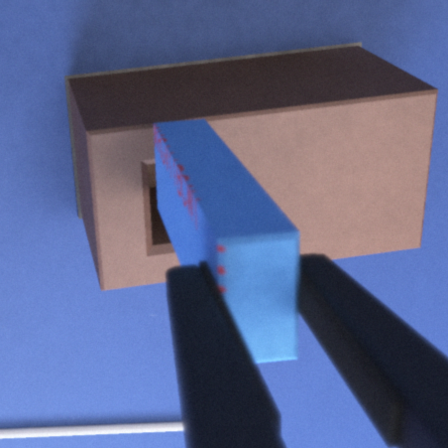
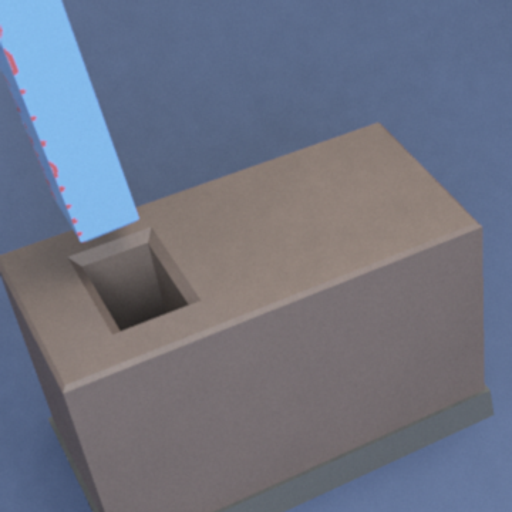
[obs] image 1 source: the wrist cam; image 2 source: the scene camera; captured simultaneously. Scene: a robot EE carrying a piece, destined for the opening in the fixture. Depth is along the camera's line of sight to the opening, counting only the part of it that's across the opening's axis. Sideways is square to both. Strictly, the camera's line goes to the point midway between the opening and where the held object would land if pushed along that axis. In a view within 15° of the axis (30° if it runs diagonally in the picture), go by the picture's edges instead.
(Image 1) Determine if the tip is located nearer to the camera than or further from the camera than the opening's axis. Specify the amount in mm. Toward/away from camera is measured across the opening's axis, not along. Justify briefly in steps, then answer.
Image 1: tip at (180, 163), opening at (178, 205)
Image 2: tip at (96, 209), opening at (132, 278)
Let g be the gap along the axis, d the offset away from image 1's camera, and s the offset to the right in image 1
s ≈ 5.1 mm
In image 1 it looks -8.1 mm out along the axis: 0.45 g + 0.89 d - 0.03 s = -8.1
In image 2 it looks 13.9 mm out along the axis: 0.78 g - 0.51 d + 0.37 s = 13.9
Solving: g = 7.2 mm, d = -12.6 mm
So: nearer, 12.6 mm

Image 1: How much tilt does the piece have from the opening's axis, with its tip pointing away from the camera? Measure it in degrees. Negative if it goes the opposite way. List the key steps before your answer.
If it were straight, the piece would be seen about 25° from end-on
It's seen about 18° from end-on
Its rear end leans 25 - 18 = 7° nearer to the camera, so its tip points further from the camera
So: +7

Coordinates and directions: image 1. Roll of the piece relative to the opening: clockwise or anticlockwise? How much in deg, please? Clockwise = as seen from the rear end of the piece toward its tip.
clockwise, 1°
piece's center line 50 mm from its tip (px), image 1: (226, 244)
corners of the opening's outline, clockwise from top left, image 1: (148, 167), (204, 160), (206, 241), (153, 248)
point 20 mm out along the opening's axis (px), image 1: (198, 242)
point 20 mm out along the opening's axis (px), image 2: (109, 191)
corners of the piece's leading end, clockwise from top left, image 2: (58, 198), (106, 179), (135, 221), (85, 242)
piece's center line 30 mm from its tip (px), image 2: (41, 66)
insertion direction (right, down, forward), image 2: [0.03, 0.72, 0.69]
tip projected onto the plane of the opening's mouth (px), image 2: (104, 240)
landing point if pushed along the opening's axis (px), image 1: (173, 152)

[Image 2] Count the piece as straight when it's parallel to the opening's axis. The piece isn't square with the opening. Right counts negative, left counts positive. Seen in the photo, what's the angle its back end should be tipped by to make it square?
-4°

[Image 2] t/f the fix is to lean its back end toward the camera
true

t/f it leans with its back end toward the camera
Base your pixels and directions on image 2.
false
